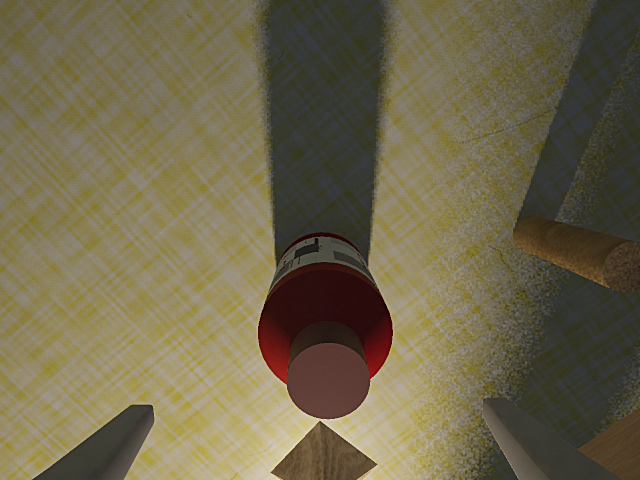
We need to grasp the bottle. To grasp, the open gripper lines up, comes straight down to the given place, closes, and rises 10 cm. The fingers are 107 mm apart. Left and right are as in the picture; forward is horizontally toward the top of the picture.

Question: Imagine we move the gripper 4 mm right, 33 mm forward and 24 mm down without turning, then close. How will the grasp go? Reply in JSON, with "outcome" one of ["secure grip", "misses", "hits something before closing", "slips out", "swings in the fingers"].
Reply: {"outcome": "misses"}
